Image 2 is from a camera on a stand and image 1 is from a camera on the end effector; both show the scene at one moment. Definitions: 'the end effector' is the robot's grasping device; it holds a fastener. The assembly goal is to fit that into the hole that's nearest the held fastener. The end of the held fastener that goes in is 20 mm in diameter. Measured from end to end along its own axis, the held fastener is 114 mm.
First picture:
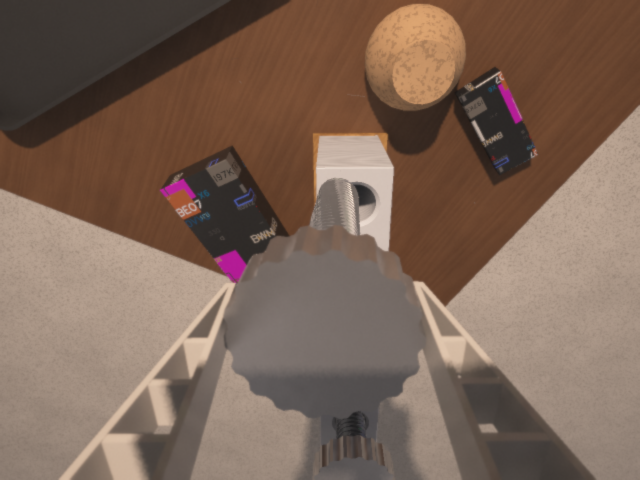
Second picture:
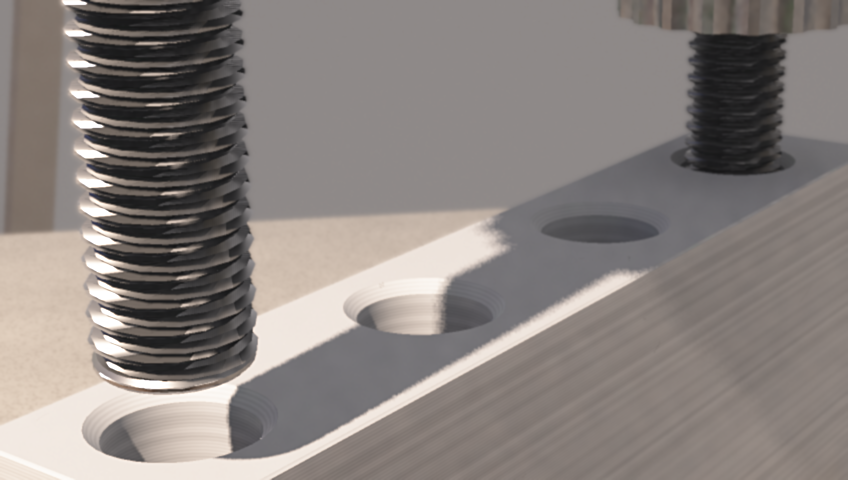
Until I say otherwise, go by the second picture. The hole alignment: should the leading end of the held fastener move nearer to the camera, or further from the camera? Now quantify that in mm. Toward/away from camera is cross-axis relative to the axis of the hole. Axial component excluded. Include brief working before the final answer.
The second picture: tip at (175, 360), hole at (180, 420)
The first picture: tip at (337, 197), hole at (356, 205)
Let g be the gap along the axis, d the offset away from the second picture's camera, and s the offset to the right in the second picture
s ≈ -0.2 mm
In the second picture it looks 7.1 mm out along the axis: 0.91 g + 0.41 d = 7.1
In the first picture it looks -8.0 mm across the axis (right is positive): 0.61 d - 0.79 s = -8.0
Solving: g = 13.8 mm, d = -13.4 mm
So: 13.4 mm further

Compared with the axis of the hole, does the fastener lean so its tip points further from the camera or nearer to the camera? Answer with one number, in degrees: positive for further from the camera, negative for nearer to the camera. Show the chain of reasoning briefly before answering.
Tip at (175, 360)
30 mm back along its center line: (159, 116)
If it were straight, that would be at (157, 112)
The difference has a component of 3.7 px nearer to the camera
At about 2.01 px/mm, that's 3.7 / 2.01 = 1.8 mm
Its tail end leans asin(1.8 / 30) = 3° that way, so its tip points further from the camera
So: 3

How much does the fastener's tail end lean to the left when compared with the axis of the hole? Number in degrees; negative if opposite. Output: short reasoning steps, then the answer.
Tip at (175, 360)
30 mm back along its center line: (159, 116)
If it were straight, that would be at (157, 112)
The difference has a component of 1.9 px to the right
At about 9.07 px/mm, that's 1.9 / 9.07 = 0.2 mm
Its tail end leans asin(0.2 / 30) = 0° that way
So: 0
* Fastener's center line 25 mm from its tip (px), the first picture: (336, 214)
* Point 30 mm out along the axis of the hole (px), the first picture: (359, 228)
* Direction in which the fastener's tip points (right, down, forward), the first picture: [0.07, -0.39, 0.92]
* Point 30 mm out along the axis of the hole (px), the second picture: (164, 196)
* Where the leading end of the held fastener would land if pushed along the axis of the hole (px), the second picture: (182, 465)
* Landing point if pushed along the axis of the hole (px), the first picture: (337, 188)
